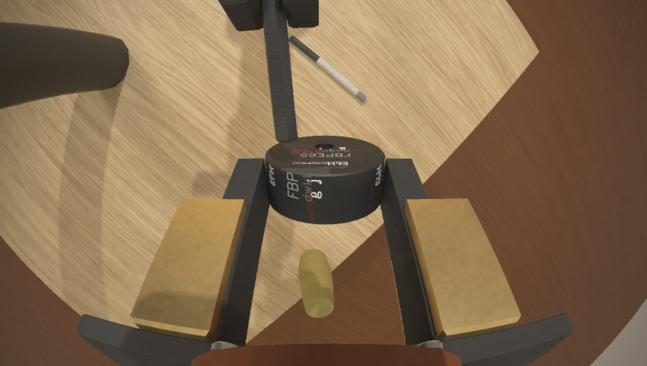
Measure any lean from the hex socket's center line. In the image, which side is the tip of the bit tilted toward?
Right

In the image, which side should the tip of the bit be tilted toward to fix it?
Left

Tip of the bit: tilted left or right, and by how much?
Right by 4°

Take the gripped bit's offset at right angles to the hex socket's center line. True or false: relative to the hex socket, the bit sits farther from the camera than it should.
False

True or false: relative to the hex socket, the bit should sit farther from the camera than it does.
True

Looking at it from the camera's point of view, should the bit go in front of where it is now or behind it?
behind

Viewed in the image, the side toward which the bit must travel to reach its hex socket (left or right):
Right

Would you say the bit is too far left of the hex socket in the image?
Yes

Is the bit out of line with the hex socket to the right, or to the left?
left
